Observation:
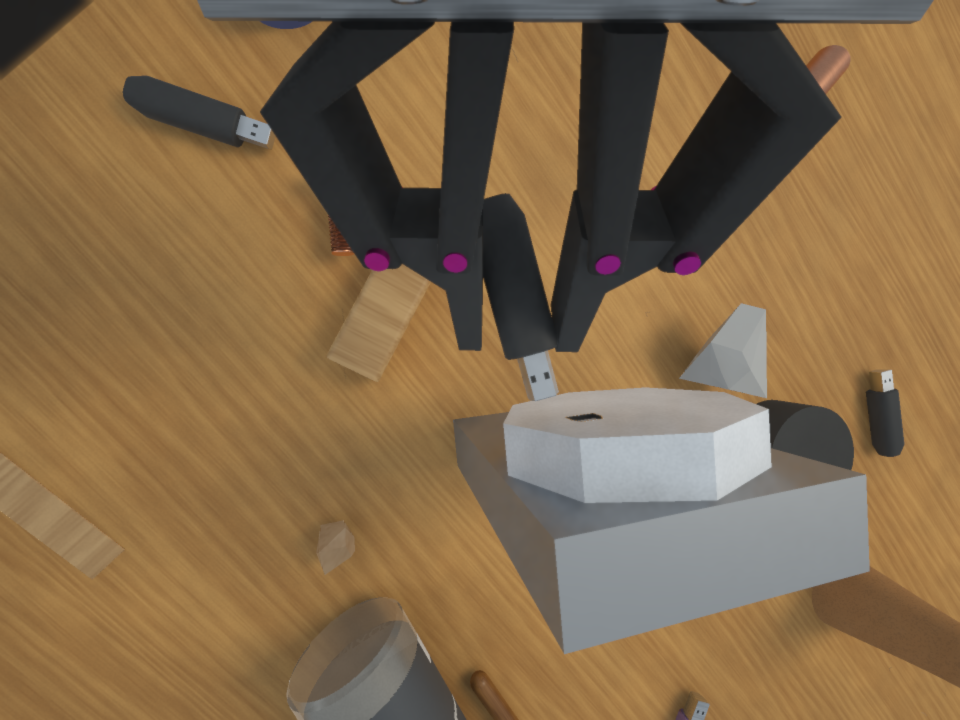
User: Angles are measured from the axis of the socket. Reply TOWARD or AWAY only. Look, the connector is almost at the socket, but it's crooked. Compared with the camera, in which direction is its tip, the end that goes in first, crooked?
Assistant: AWAY
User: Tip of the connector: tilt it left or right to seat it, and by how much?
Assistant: Left by 10°
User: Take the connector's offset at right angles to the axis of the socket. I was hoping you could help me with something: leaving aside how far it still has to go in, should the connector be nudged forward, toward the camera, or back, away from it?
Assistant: back
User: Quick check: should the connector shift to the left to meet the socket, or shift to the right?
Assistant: It should shift to the right.
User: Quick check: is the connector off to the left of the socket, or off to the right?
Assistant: It's off to the left.
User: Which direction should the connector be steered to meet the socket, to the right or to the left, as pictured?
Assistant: It should be steered to the right.
